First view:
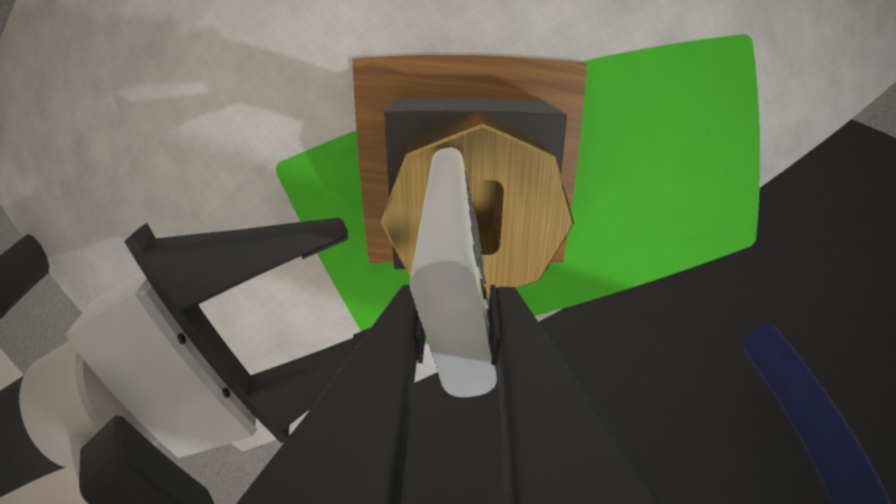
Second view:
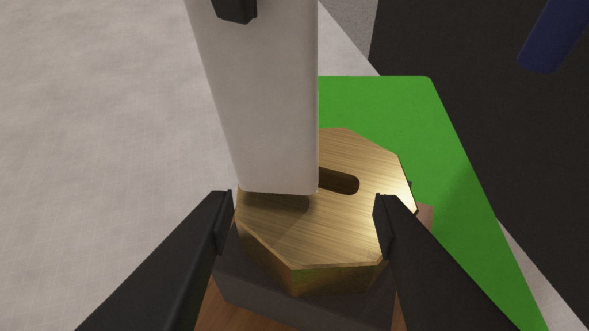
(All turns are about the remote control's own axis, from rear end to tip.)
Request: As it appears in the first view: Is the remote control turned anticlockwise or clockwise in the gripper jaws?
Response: anticlockwise
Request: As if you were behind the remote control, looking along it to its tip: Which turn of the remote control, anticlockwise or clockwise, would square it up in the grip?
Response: clockwise
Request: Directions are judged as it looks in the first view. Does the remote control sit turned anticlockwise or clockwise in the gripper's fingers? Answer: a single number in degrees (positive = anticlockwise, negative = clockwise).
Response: 13
